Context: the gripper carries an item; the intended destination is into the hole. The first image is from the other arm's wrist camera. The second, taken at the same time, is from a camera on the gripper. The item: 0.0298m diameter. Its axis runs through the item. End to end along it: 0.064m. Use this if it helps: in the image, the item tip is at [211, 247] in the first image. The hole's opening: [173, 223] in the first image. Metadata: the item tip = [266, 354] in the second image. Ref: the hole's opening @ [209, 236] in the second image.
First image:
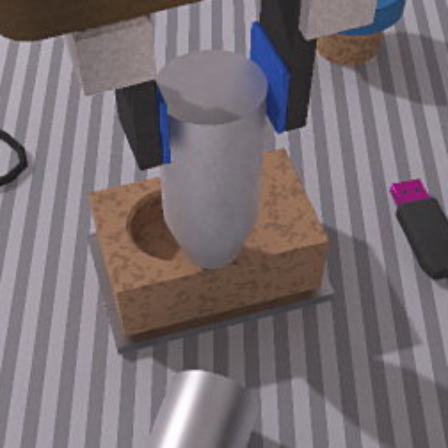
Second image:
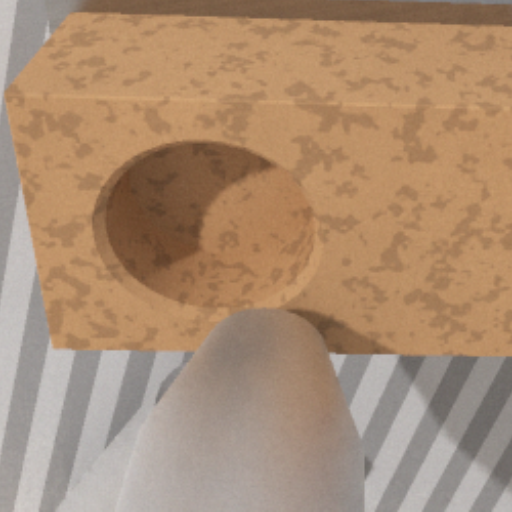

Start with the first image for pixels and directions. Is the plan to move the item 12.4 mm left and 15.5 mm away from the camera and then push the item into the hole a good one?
Yes. It's already straight, so go ahead.

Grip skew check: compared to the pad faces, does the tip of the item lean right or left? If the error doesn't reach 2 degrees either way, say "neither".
neither
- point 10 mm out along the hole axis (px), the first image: [172, 203]
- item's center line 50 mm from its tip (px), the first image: [210, 128]
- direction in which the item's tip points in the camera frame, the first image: [0.04, 0.53, 0.85]
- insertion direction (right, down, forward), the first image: [0.04, 0.51, 0.86]
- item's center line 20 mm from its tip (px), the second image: [248, 476]
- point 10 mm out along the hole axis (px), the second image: [195, 285]
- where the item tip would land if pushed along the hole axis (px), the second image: [269, 328]
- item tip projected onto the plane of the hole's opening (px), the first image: [211, 256]
